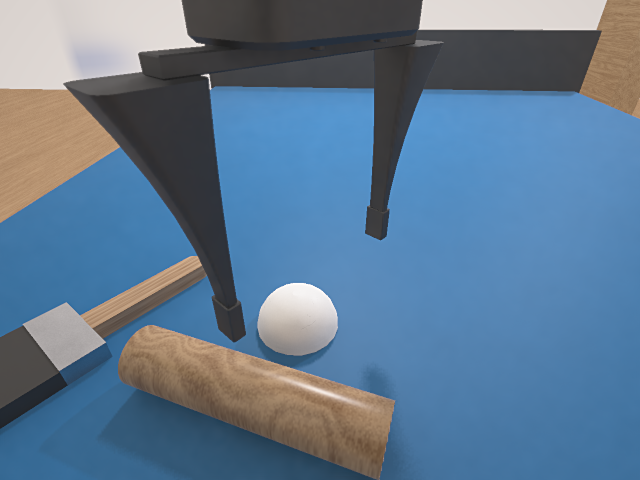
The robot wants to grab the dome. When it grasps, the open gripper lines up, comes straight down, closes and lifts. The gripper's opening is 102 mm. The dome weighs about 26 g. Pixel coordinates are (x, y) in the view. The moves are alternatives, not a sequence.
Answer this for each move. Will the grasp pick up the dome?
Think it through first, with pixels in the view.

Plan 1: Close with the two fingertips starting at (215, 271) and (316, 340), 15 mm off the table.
Way in: clear.
The fingers overlap it by 11 mm from their tips.
They meet a corner or a slope.
That's too steep for friction to hold.
Answer: No.

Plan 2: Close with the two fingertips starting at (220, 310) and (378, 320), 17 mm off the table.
Way in: clear.
The fingers overlap it by 10 mm from their tips.
They meet a corner or a slope.
That's too steep for friction to hold.
Answer: No.
